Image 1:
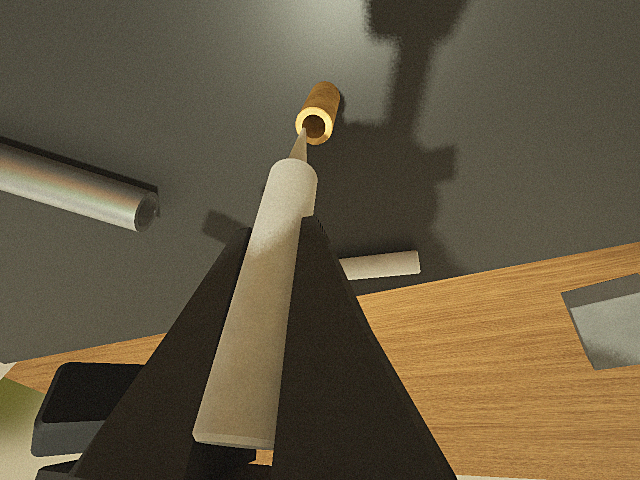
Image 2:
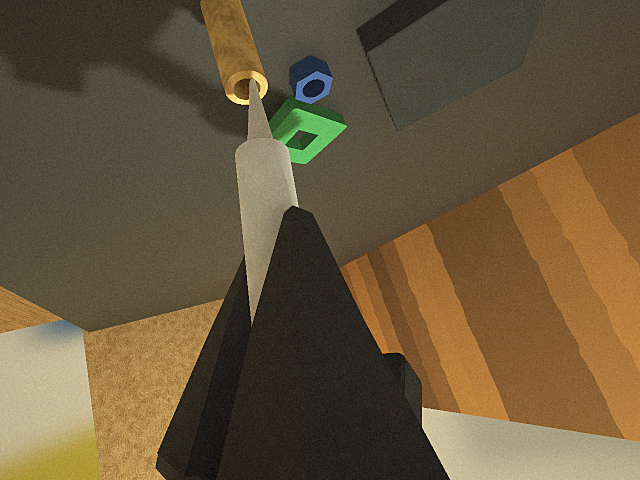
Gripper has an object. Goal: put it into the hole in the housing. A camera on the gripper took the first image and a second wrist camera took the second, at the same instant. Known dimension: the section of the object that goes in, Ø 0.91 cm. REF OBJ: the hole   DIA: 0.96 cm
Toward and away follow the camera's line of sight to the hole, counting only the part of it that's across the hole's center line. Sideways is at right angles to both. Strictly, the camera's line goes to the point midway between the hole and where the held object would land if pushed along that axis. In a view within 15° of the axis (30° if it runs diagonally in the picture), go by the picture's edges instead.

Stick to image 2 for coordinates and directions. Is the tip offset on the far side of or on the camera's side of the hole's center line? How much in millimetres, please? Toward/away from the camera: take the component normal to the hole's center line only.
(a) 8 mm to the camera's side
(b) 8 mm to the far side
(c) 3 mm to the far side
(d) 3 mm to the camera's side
d
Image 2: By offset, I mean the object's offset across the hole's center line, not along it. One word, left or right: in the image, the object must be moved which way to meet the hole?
left
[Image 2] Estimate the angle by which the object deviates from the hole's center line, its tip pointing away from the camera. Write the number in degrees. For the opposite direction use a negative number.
+6
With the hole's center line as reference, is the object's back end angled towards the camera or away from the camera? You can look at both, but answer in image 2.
Towards
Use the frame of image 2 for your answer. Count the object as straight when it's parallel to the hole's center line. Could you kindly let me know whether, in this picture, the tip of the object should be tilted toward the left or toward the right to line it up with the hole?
The tip should be tilted toward the left.
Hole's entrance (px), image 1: [313, 126]
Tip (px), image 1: [303, 129]
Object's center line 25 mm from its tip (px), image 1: [295, 168]
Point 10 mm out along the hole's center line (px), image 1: [310, 136]
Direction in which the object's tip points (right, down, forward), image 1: [0.08, -0.78, 0.62]
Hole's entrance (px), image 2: [247, 89]
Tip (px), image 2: [252, 81]
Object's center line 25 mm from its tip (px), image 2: [260, 140]
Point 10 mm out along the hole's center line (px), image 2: [254, 113]
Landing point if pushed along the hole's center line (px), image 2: [252, 80]
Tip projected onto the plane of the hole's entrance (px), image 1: [304, 129]
